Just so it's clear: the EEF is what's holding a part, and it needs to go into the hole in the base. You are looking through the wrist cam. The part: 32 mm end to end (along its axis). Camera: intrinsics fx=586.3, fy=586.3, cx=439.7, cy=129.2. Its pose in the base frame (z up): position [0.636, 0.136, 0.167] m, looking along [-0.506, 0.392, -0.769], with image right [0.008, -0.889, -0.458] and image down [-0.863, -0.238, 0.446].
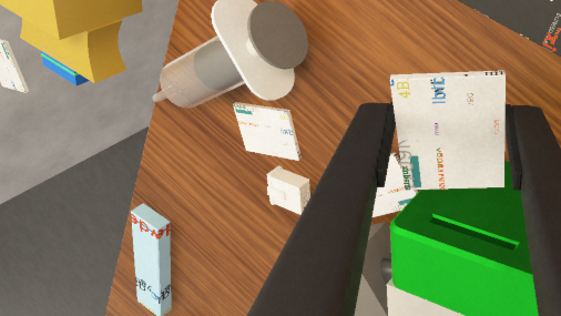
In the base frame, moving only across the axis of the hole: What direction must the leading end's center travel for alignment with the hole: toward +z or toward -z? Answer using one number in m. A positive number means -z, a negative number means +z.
0.006

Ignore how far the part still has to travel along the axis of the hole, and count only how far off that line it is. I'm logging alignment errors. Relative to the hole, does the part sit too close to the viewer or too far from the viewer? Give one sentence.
It sits too close to the viewer.

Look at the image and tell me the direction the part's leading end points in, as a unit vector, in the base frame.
[-0.99, 0.00, -0.15]

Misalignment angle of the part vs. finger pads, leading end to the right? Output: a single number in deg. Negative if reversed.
4

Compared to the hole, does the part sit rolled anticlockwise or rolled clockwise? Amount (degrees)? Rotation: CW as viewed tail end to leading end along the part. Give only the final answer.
26° anticlockwise

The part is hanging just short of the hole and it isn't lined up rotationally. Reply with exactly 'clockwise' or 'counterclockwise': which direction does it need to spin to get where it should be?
clockwise

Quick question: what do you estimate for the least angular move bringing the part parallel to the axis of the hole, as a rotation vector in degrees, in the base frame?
[0, 9, 0]

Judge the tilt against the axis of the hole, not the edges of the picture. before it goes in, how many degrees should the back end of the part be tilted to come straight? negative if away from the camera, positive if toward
-8°

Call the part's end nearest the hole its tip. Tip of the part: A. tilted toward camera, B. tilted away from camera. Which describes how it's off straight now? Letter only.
B
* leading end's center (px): x=454, y=186
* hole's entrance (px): x=471, y=231
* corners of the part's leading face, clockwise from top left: x=405, y=184, x=503, y=181, x=504, y=187, x=404, y=190
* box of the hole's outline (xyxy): [429, 215, 516, 248]
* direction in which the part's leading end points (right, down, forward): [0.06, 0.78, 0.62]
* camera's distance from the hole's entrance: 15.7 cm
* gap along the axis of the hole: 0.018 m
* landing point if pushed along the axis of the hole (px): x=452, y=242
